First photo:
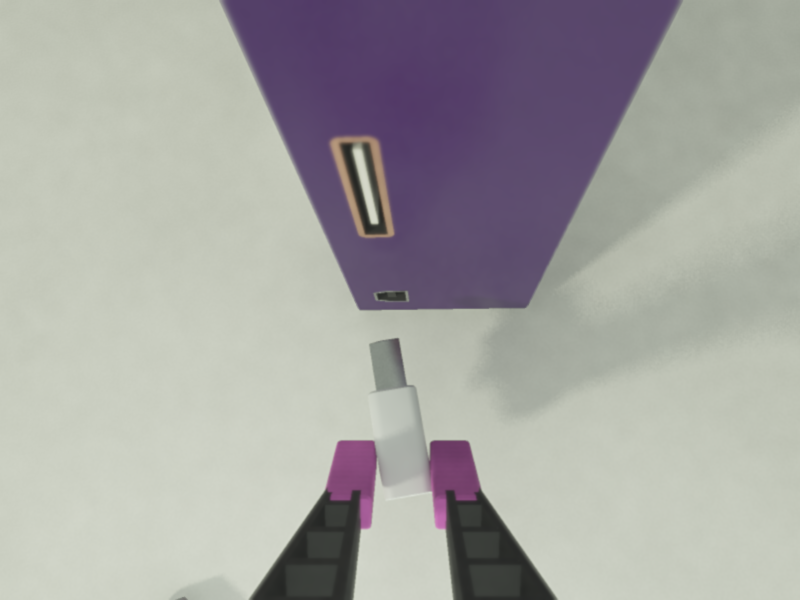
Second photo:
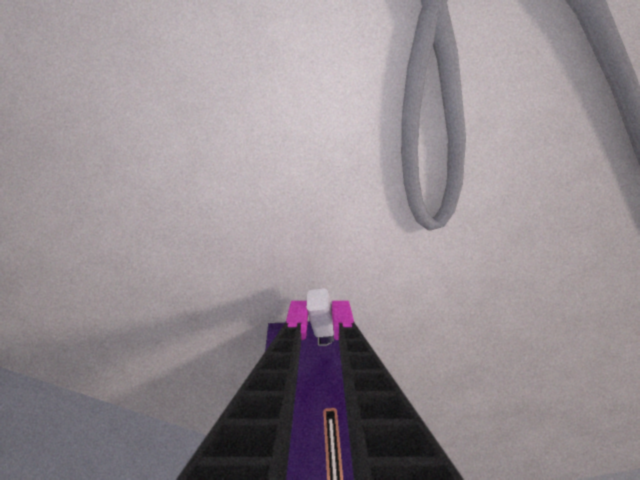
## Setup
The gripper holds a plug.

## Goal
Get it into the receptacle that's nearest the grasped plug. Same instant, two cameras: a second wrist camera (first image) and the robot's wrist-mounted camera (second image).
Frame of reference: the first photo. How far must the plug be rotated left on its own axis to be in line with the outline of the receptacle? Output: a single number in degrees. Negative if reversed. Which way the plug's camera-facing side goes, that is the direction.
3
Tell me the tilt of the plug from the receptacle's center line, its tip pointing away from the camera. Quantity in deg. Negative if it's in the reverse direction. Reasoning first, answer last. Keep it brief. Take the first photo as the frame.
If it were straight, the plug would be seen about 77° from end-on
It's seen about 76° from end-on
Its rear end leans 77 - 76 = 1° towards the camera, so its tip points away from the camera
Final answer: 1
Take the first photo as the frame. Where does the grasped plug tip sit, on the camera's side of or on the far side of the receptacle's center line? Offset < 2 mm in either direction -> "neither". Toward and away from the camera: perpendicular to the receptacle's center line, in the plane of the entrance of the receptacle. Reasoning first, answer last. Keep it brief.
The first photo: tip at (384, 343), receptacle at (391, 296)
The second photo: tip at (327, 337), receptacle at (324, 338)
Let g be the gap along the axis, d the offset away from the first photo's camera, and s the offset to the right in the first photo
s ≈ -1.7 mm
In the first photo it looks 11.6 mm out along the axis: 0.96 g + 0.29 d = 11.6
In the second photo it looks 0.7 mm out along the axis: 0.53 g + 0.84 d - 0.01 s = 0.7
Solving: g = 14.6 mm, d = -8.4 mm
Final answer: camera's side
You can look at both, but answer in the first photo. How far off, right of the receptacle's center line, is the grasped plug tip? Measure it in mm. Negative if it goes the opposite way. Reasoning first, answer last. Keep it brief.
Tip at (384, 343), receptacle at (391, 296)
Gap along the axis ≈ 14.7 mm
Pushed straight in, it lands at (384, 286)
Its miss has a component of 6.7 px left
Scale that way ≈ 3.91 px/mm
Offset = 6.7 / 3.91 = 1.7 mm
Final answer: -1.7
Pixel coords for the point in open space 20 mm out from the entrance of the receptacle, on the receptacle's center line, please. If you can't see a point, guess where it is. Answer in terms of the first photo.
(391, 371)
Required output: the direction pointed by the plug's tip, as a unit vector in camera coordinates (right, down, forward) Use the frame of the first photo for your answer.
[-0.16, -0.94, 0.31]
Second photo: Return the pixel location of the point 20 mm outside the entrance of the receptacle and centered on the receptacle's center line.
(325, 319)
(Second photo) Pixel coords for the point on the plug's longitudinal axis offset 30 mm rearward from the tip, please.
(319, 306)
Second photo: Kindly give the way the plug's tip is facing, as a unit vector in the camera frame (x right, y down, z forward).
[0.16, 0.76, 0.63]
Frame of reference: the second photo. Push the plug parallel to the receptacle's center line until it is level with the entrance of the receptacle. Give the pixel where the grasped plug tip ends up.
(327, 350)
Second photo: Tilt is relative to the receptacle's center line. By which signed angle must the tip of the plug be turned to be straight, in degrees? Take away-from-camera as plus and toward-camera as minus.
-2°
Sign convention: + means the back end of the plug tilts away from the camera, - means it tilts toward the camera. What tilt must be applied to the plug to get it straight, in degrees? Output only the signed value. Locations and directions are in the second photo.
+2
